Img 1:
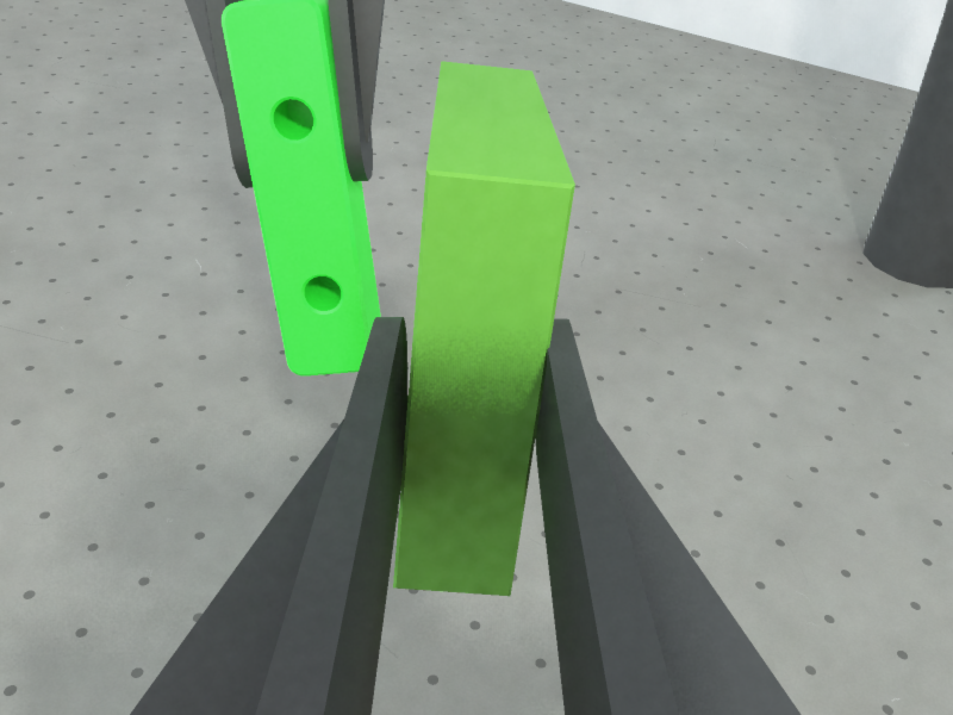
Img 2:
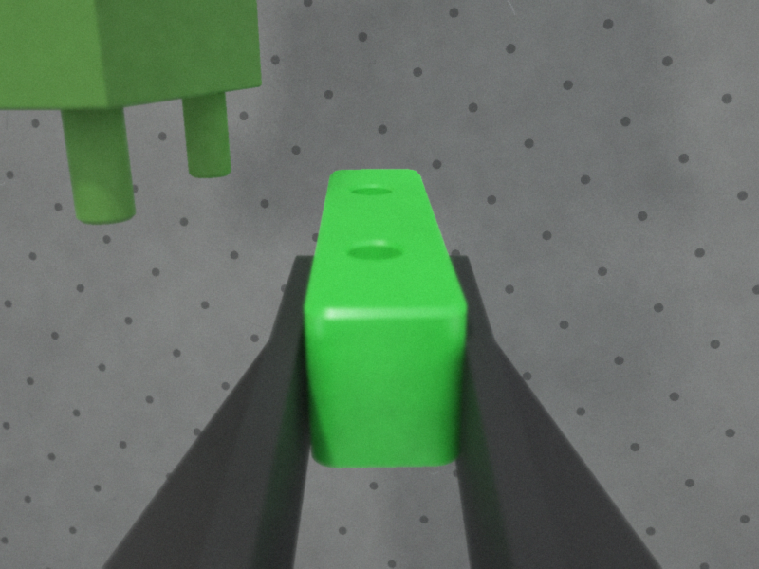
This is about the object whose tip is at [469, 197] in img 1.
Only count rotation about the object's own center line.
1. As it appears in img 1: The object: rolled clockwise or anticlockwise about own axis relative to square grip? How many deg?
Clockwise, 5 degrees
